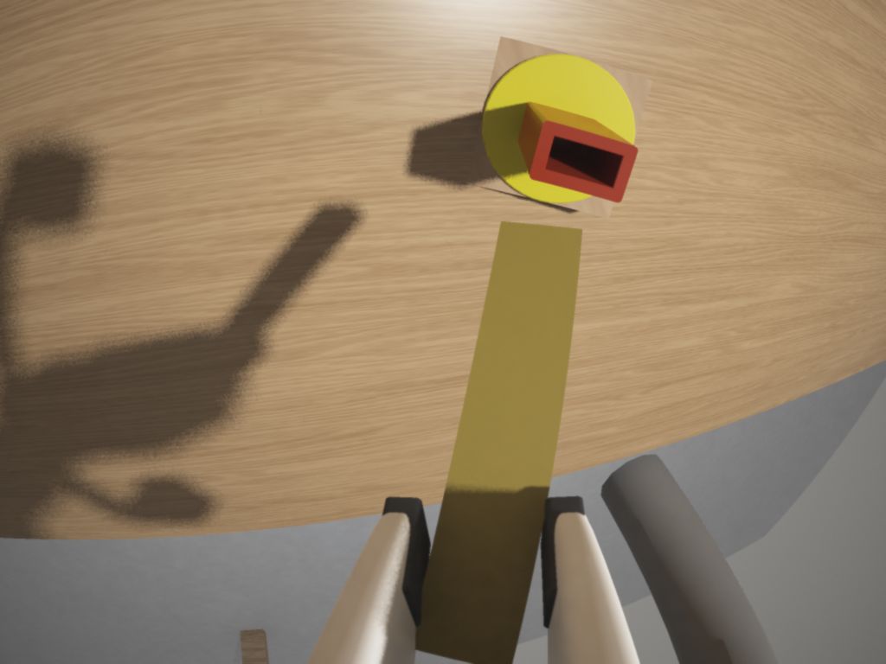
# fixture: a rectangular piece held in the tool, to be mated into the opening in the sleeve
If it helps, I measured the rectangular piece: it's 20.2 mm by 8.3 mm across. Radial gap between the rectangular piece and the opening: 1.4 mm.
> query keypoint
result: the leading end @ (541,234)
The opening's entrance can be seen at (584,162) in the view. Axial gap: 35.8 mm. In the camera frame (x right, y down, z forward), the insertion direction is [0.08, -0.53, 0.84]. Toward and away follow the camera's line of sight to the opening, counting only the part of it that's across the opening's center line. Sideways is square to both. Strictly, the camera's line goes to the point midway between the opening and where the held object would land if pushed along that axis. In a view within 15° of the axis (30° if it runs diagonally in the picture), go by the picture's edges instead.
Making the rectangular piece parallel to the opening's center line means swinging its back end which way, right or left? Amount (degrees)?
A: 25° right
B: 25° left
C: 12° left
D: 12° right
A
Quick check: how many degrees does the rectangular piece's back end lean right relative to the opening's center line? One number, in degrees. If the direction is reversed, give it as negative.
-25
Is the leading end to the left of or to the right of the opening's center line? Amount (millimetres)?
20 mm left
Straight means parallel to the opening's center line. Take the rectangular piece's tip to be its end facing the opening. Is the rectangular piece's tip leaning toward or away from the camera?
It's leaning toward the camera.
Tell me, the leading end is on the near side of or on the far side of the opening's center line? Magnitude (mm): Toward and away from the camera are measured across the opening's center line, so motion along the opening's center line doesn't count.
1 mm to the far side
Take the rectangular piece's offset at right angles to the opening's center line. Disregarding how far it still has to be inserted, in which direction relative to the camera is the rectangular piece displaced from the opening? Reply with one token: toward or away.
away
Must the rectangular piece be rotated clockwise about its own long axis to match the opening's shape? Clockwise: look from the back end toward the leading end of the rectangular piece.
yes
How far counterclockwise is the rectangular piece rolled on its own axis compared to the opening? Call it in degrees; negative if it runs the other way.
16
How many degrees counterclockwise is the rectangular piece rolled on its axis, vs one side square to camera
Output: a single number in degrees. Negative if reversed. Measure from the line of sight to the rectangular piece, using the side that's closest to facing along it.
5
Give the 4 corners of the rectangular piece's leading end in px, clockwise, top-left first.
(500,221), (582,229), (580,248), (503,240)
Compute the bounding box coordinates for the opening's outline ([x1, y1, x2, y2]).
[545, 136, 623, 188]
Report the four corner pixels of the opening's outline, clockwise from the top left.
(554,136), (623,156), (612,188), (545,169)
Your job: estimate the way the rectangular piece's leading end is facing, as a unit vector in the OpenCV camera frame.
[0.21, -0.90, 0.38]
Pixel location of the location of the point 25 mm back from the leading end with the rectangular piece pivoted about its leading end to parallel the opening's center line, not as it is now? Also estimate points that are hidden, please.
(553,278)
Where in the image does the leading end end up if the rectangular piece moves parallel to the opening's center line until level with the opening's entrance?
(530,194)
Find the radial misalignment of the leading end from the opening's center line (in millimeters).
20
